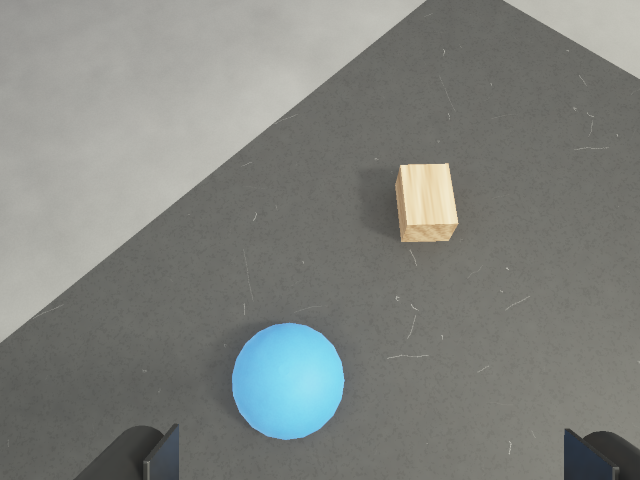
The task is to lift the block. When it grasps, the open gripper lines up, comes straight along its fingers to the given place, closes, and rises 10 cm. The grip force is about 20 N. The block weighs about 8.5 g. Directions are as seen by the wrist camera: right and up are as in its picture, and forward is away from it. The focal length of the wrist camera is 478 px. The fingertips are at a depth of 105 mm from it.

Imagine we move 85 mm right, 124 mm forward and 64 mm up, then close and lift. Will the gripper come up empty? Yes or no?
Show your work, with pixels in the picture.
Open fingertips: [431, 207] and [608, 208]
Their height above the table: 11 mm
Way in: a finger hits the block at [436, 223].
Answer: Yes
